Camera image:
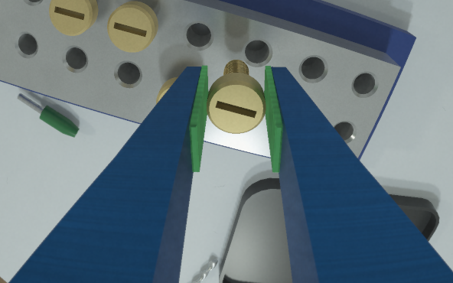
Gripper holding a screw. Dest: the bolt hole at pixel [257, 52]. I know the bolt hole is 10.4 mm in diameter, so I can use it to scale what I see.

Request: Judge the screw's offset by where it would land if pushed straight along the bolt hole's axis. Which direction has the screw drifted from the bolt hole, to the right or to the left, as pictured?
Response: It has drifted to the left.

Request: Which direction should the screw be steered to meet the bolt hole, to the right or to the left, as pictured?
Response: It should be steered to the right.

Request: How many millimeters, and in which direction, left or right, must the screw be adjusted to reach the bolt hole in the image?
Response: 9.0 mm, right

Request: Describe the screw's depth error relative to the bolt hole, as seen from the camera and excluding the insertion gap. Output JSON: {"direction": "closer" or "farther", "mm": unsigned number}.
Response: {"direction": "farther", "mm": 3.2}

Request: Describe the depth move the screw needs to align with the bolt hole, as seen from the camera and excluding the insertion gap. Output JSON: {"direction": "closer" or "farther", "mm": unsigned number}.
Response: {"direction": "closer", "mm": 3.2}
